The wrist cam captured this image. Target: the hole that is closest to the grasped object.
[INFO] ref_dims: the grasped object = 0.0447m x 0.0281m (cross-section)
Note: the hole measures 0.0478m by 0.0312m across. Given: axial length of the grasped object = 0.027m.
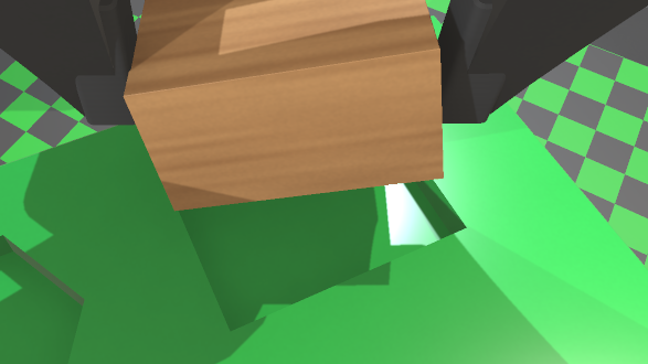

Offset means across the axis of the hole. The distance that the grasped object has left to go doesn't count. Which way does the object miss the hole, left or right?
left
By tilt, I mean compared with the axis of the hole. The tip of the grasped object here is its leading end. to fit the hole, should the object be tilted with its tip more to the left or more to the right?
left
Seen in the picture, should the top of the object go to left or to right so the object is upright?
right
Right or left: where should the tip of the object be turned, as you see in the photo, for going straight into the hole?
left
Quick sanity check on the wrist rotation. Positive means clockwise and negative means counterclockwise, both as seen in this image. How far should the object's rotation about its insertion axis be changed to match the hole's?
-24°
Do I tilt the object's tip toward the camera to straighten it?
No.
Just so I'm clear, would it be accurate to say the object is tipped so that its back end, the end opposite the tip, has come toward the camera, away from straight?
No
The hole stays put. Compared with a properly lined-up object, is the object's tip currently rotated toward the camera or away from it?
The tip is rotated 9° toward the camera.
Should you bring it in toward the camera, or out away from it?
In toward the camera
